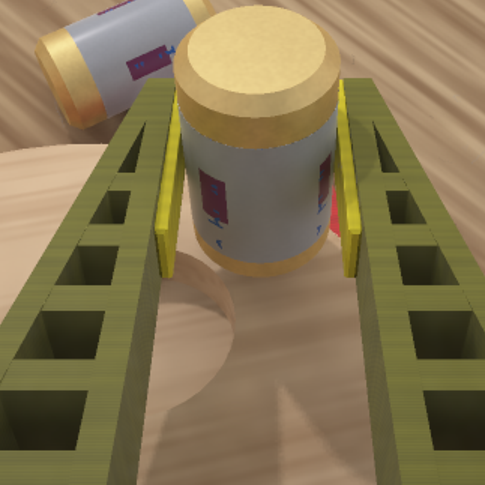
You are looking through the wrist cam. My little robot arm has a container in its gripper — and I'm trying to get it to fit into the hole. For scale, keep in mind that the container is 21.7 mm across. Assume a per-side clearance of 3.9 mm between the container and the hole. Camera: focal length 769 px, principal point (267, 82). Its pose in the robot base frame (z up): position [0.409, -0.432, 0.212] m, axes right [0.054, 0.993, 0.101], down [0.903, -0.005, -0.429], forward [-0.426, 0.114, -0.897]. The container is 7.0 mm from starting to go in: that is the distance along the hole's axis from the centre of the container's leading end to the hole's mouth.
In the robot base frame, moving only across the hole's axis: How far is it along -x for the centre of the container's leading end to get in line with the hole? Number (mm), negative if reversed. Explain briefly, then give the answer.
Move right ≈ -20.5 mm, along [-0.07, 1.00, 0.04]
Move to the far side ≈ -10.8 mm, along [-0.90, -0.04, -0.43]
x: -20.5 × -0.07 + -10.8 × -0.9 = 11.2 mm
Answer: -11.2
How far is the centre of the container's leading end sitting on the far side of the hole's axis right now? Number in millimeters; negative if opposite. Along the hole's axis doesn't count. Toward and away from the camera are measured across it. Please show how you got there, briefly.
Leading end at (262, 226), hole at (138, 324)
Gap along the axis ≈ 7.0 mm
Pushed straight in, it lands at (262, 253)
Its miss has a component of 56.3 px to the far side
Scale that way ≈ 5.23 px/mm
Offset = 56.3 / 5.23 = 10.8 mm
Answer: 10.8
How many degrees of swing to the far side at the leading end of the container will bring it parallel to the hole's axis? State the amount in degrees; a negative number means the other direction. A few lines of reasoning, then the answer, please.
Leading end at (262, 226)
30 mm back along its center line: (257, 89)
If it were straight, that would be at (261, 81)
The difference has a component of 7.0 px to the near side
At about 4.76 px/mm, that's 7.0 / 4.76 = 1.5 mm
Its rear end leans asin(1.5 / 30) = 3° that way, so its leading end points to the far side
Answer: -3
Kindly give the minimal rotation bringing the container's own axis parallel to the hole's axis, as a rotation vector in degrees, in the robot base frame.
[-1, -3, -1]
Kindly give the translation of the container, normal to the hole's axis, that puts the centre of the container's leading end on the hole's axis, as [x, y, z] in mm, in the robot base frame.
[11.1, -19.9, 3.8]
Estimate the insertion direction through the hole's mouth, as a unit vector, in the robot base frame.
[0.43, 0.07, -0.90]
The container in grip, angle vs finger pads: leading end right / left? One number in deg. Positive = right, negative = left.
1
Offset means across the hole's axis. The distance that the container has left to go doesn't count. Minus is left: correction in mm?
-20.5 mm
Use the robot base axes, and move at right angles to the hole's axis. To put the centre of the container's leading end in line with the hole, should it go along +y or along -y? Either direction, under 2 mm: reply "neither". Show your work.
Move right ≈ -20.5 mm, along [-0.07, 1.00, 0.04]
Move to the far side ≈ -10.8 mm, along [-0.90, -0.04, -0.43]
y: -20.5 × 1.0 + -10.8 × -0.04 = -20.1 mm
Answer: -y
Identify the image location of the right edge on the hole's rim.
(234, 313)
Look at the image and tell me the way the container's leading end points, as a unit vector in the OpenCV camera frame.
[0.01, 0.74, 0.67]
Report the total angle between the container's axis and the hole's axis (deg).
3°
